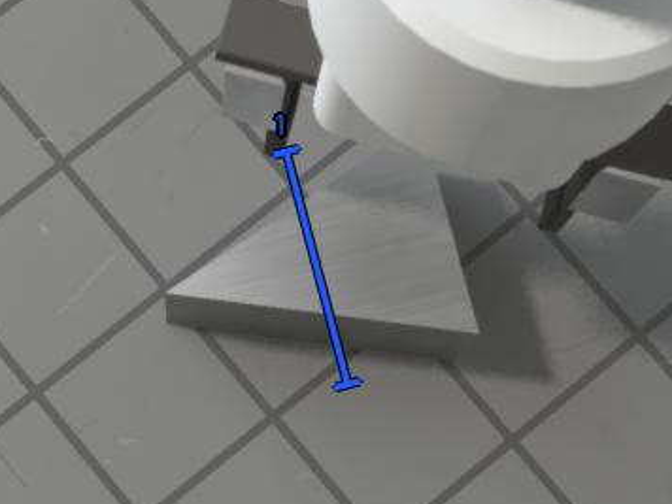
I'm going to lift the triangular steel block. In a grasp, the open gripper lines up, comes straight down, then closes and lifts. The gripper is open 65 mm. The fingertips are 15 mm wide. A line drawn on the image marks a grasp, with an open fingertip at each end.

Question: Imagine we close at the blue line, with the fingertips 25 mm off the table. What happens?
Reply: It's held firmly, and lifts cleanly.
